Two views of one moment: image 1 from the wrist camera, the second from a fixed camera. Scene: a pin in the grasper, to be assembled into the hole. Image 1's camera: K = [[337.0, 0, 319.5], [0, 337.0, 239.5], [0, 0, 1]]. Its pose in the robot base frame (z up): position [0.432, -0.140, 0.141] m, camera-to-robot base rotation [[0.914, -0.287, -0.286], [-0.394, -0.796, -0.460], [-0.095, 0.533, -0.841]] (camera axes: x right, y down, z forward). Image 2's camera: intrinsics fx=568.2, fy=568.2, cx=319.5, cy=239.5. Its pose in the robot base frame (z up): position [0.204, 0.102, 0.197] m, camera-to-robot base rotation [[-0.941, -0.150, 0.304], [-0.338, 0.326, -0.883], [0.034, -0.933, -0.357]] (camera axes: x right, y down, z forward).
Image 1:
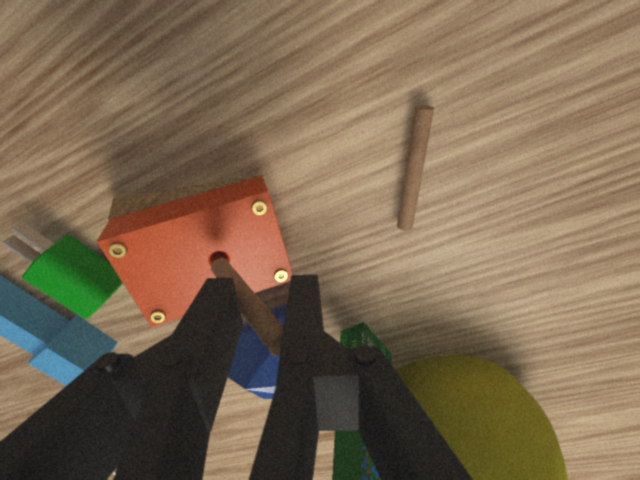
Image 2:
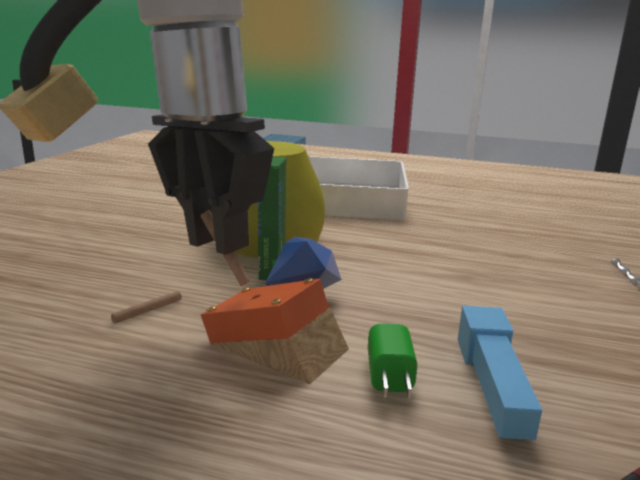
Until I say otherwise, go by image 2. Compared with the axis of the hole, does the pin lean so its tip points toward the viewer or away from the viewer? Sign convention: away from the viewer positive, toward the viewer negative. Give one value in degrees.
-13

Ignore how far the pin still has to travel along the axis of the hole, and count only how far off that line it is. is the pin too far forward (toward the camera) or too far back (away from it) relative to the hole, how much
too far forward, 1.5 mm

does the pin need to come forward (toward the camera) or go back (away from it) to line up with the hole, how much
back, 1.5 mm

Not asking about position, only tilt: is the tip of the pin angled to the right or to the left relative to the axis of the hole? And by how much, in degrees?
11° right

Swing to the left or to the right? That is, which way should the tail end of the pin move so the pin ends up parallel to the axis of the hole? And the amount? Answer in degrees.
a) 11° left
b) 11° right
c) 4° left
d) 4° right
b

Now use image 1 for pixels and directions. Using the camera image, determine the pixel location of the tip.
(219, 266)

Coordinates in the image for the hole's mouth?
(219, 259)

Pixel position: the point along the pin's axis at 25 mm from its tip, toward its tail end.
(243, 296)

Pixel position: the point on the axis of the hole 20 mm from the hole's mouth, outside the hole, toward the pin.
(220, 286)

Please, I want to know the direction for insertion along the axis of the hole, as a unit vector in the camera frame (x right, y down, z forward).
[-0.28, -0.45, 0.85]

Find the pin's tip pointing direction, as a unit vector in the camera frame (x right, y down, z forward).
[-0.55, -0.36, 0.75]

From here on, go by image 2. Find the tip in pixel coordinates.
(245, 283)

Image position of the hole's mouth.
(254, 297)

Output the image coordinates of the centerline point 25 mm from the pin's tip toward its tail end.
(226, 249)

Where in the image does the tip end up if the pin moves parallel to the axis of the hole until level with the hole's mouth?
(250, 298)

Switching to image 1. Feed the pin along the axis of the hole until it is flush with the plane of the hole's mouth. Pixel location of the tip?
(219, 253)

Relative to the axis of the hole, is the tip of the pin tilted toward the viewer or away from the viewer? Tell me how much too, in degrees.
4° away

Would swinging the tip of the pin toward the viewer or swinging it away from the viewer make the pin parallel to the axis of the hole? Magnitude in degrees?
4° toward
